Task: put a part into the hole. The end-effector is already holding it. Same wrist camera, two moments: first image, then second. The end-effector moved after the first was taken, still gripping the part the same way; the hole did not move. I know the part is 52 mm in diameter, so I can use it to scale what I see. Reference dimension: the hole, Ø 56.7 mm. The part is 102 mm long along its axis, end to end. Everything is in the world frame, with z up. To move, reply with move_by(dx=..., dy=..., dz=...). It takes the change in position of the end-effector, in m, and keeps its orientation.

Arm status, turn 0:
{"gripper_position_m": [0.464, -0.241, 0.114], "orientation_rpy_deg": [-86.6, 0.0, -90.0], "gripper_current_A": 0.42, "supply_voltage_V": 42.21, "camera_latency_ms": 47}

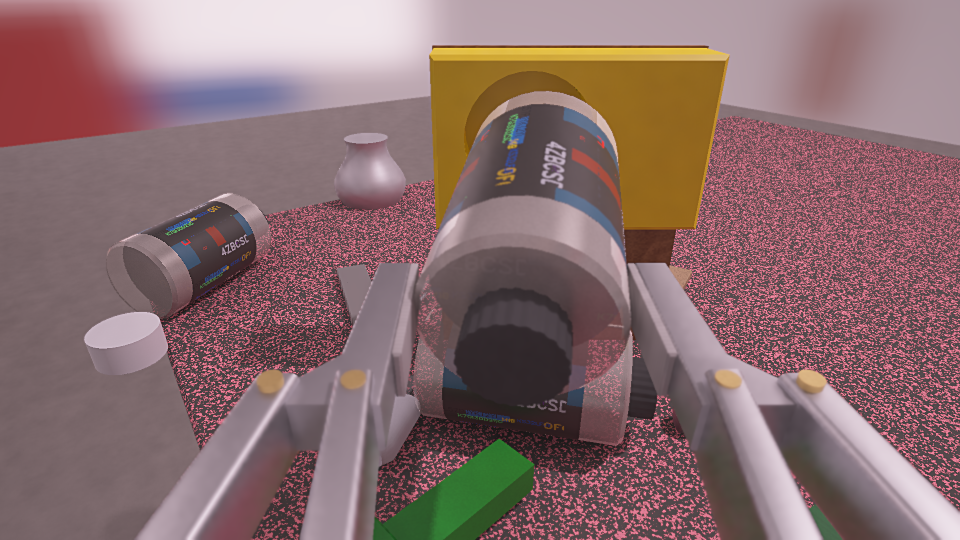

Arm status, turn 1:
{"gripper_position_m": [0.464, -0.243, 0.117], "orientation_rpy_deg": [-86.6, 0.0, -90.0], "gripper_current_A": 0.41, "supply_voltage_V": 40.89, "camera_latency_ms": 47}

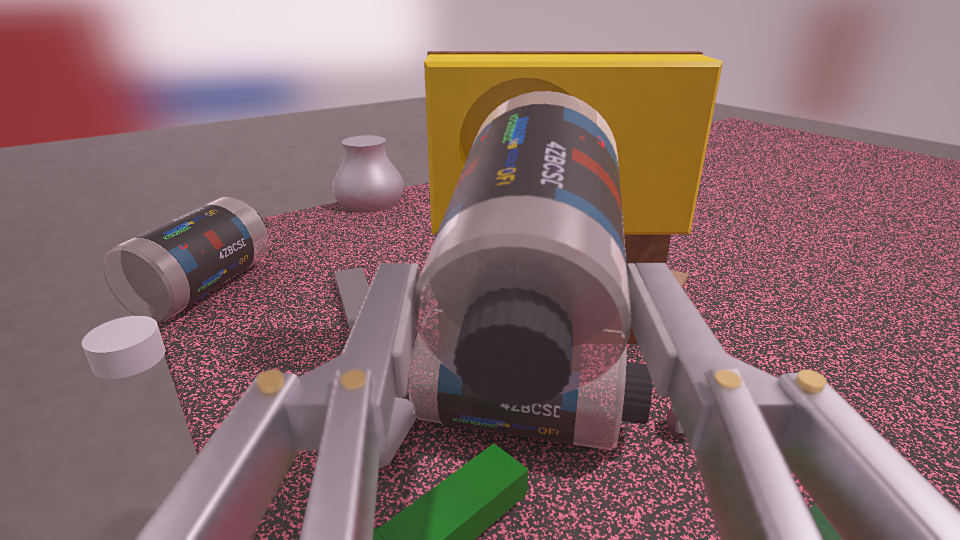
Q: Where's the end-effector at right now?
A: [0.464, -0.243, 0.117]
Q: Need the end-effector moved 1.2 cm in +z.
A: move_by(dx=0.000, dy=0.000, dz=0.012)
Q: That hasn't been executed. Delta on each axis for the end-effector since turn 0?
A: [0.000, -0.002, 0.003]
